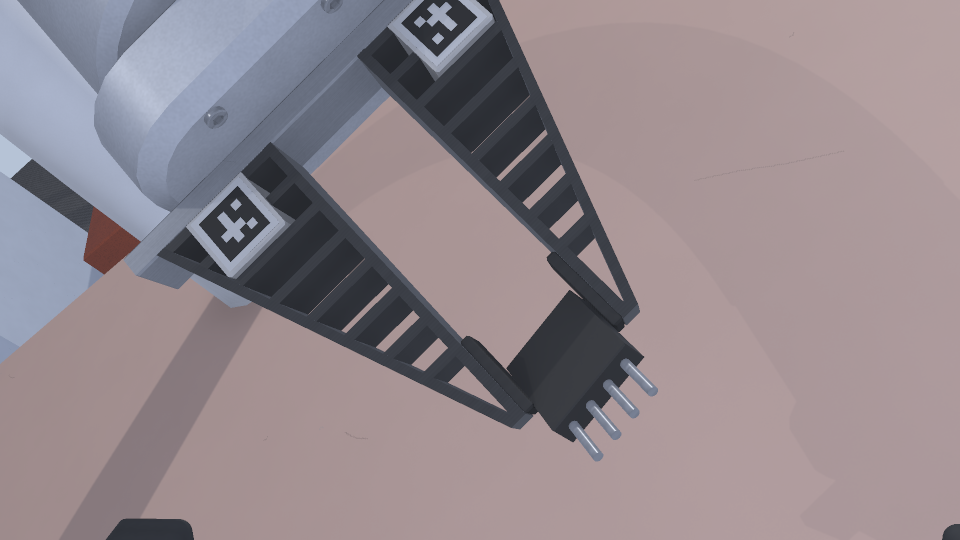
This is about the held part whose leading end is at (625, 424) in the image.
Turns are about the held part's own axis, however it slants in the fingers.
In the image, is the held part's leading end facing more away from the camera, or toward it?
Toward
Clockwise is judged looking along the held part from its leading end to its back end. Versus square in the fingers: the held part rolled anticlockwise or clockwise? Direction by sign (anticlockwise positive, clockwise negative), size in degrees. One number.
9
